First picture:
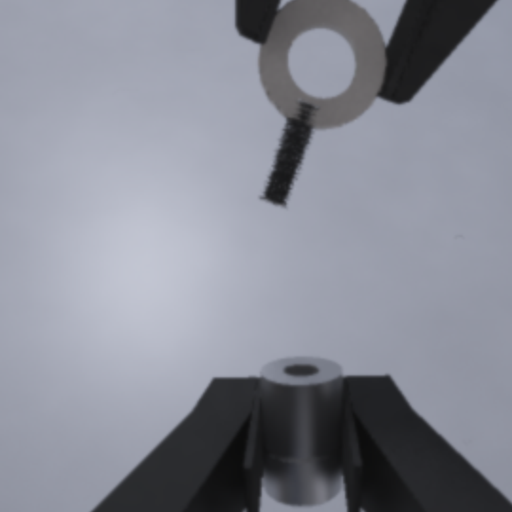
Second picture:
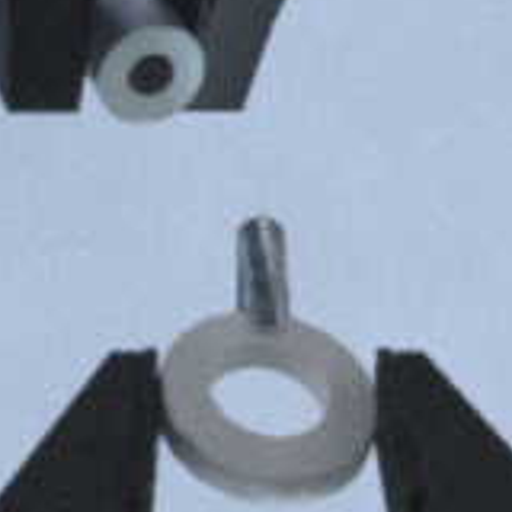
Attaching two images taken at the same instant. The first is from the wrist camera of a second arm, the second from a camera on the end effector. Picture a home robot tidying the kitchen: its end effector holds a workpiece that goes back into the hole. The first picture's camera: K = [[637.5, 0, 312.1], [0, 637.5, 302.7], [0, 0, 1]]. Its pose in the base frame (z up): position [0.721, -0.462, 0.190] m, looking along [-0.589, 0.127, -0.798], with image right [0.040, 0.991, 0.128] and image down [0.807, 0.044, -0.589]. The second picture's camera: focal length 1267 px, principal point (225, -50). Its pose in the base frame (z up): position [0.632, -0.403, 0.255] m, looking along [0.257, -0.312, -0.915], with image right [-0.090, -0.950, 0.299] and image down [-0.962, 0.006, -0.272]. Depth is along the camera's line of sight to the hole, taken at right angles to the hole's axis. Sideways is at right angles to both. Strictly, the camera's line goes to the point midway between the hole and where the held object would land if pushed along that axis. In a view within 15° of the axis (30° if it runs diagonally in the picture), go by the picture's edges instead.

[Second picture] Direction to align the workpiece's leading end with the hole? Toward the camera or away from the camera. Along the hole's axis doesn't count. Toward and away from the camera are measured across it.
Toward
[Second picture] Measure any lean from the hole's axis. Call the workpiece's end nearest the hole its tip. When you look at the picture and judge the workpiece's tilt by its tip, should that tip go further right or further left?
The tip should go further left.
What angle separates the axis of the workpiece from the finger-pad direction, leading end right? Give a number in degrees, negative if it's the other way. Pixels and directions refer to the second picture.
0
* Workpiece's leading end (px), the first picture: (272, 204)
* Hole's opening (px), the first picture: (301, 369)
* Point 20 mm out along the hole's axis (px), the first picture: (299, 264)
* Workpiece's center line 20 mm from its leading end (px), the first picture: (310, 97)
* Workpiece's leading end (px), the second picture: (260, 234)
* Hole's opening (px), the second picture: (151, 75)
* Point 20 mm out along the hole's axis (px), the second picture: (202, 154)
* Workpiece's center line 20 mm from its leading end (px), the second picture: (265, 356)
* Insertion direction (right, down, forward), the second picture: [-0.36, -0.41, 0.84]
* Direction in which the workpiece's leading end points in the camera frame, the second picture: [0.00, -0.45, 0.90]
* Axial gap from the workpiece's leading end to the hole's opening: 30 mm
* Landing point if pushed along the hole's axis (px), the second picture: (176, 106)
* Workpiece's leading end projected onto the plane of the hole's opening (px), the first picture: (276, 361)
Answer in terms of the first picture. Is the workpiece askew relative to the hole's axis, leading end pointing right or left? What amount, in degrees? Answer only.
Left, 21°
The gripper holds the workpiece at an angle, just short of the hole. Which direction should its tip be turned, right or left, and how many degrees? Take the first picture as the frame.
Right, 21 degrees
